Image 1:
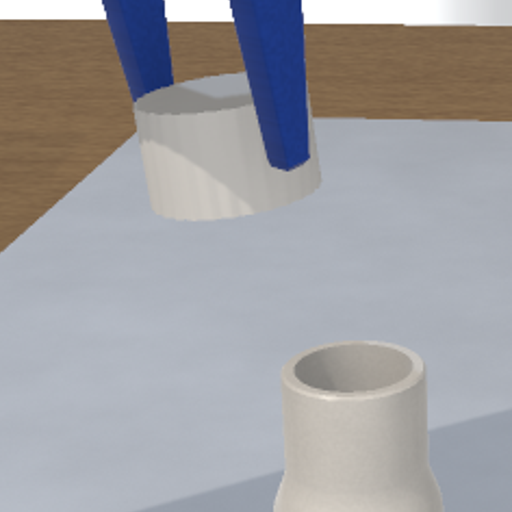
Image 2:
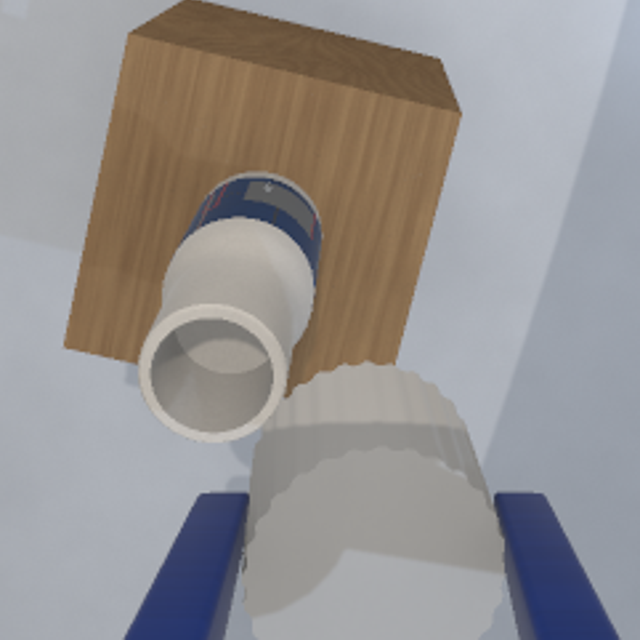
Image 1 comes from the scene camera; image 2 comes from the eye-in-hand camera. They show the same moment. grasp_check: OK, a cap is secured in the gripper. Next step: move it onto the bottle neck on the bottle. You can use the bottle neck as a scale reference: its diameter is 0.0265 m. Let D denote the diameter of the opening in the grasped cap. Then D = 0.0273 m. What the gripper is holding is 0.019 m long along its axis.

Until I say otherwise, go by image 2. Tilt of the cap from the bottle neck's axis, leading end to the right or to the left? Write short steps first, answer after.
Leading end at (363, 470)
10 mm back along its center line: (369, 519)
If it were straight, that would be at (362, 523)
The difference has a component of 6.0 px to the right
At about 7.69 px/mm, that's 6.0 / 7.69 = 0.8 mm
Its back end leans asin(0.8 / 10) = 5° that way, so its leading end points to the left
Answer: Left
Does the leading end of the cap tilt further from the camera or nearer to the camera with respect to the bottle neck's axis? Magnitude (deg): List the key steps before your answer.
Leading end at (363, 470)
10 mm back along its center line: (369, 519)
If it were straight, that would be at (362, 523)
The difference has a component of 5.5 px nearer to the camera
At about 7.03 px/mm, that's 5.5 / 7.03 = 0.8 mm
Its back end leans asin(0.8 / 10) = 5° that way, so its leading end points further from the camera
Answer: 5° further
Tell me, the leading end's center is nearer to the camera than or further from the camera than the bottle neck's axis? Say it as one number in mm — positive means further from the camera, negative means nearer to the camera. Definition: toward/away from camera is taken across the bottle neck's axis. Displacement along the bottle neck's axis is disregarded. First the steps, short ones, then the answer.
Image 2: leading end at (363, 470), bottle neck at (211, 376)
Image 1: leading end at (237, 193), bottle neck at (353, 367)
Let g be the gap along the axis, d the offset away from image 2's camera, and s the offset to the right in image 2
s ≈ 25.9 mm
In image 2 it looks 5.8 mm out along the axis: 0.55 g + 0.82 d - 0.12 s = 5.8
In image 1 it looks 33.2 mm out along the axis: 0.92 g + 0.21 d + 0.34 s = 33.2
Solving: g = 28.4 mm, d = -8.2 mm
Answer: -8.2
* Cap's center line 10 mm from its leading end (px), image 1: (228, 141)
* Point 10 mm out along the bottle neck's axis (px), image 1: (351, 316)
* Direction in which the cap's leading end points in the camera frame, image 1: [0.11, 0.95, 0.29]
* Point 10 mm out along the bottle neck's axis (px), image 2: (200, 411)
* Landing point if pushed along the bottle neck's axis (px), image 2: (364, 357)
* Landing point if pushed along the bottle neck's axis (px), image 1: (245, 334)
